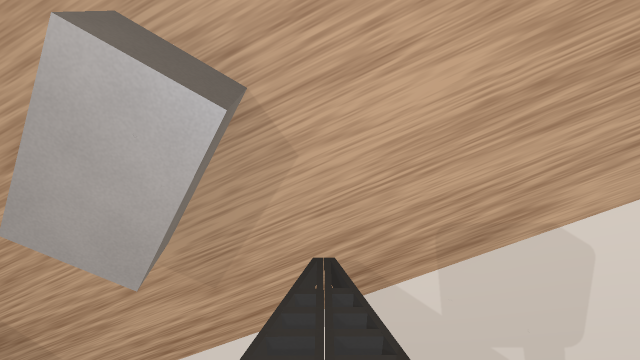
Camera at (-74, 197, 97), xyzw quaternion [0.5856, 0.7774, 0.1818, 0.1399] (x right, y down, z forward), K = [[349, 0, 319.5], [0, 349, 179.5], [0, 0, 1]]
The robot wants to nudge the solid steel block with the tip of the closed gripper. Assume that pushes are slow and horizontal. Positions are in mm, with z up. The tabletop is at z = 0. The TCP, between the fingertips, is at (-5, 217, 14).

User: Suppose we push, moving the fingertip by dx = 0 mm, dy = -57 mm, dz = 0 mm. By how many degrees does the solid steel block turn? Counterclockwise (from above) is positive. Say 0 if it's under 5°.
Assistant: -25

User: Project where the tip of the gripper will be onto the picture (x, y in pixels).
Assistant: (132, 224)
